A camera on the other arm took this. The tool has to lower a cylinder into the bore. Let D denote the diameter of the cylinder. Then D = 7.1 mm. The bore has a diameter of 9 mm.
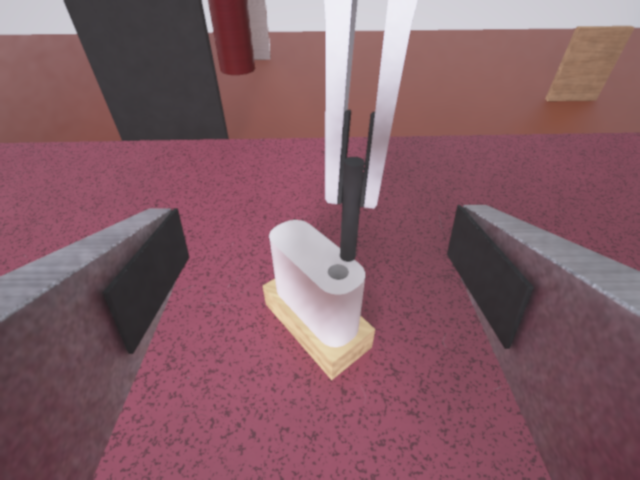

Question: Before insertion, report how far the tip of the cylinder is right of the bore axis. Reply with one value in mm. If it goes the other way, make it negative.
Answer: 3.6

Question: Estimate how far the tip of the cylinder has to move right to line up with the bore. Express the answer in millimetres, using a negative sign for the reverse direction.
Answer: -3.6

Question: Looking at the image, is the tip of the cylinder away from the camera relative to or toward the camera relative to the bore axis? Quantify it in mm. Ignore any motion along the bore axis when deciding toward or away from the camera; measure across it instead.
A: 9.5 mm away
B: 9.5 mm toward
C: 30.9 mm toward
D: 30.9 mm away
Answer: A
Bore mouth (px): (338, 271)
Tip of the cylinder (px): (347, 256)
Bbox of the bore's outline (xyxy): [327, 264, 348, 279]
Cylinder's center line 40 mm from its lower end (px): (353, 177)
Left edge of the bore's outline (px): (327, 271)
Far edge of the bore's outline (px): (338, 264)
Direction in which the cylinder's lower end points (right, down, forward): [0.00, 0.74, 0.67]
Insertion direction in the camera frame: [0.00, 0.74, 0.67]
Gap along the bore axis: 0.1 mm
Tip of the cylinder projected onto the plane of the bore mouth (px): (347, 256)
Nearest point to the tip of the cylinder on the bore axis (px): (338, 271)
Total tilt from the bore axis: 0°
